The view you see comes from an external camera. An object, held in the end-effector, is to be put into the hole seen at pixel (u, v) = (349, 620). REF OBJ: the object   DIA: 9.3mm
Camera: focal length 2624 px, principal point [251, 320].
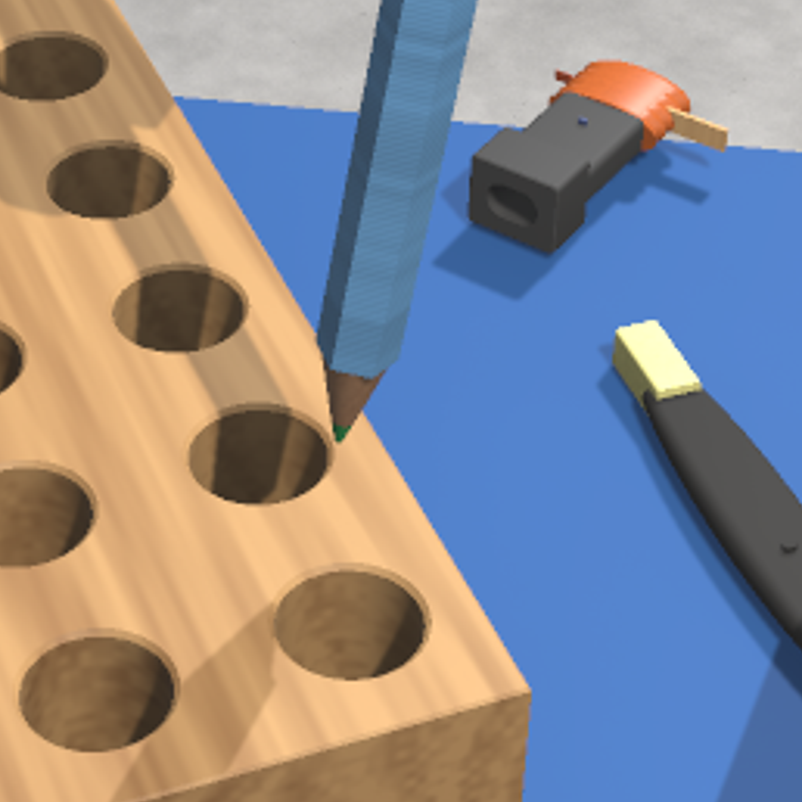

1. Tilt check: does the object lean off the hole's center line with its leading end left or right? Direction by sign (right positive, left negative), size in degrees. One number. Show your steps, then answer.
Leading end at [338, 440]
50 mm back along its center line: [413, 76]
If it were straight, that would be at [345, 68]
The difference has a component of 67.9 px right
At about 10.02 px/mm, that's 67.9 / 10.02 = 6.8 mm
Its upper end leans asin(6.8 / 50) = 8° that way, so its leading end points left
Final answer: -8
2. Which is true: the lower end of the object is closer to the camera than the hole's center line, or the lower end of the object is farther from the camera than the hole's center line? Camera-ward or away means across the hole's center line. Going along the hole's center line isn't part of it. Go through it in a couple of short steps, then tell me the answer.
Leading end at [338, 440], hole at [349, 620]
Gap along the axis ≈ 13.6 mm
Pushed straight in, it lands at [336, 528]
Its miss has a component of 91.3 px farther from the camera
Scale that way ≈ 6.25 px/mm
Offset = 91.3 / 6.25 = 14.6 mm
Final answer: Farther
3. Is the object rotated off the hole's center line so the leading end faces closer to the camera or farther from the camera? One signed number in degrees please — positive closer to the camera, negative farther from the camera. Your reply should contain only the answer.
-1
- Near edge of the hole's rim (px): [348, 675]
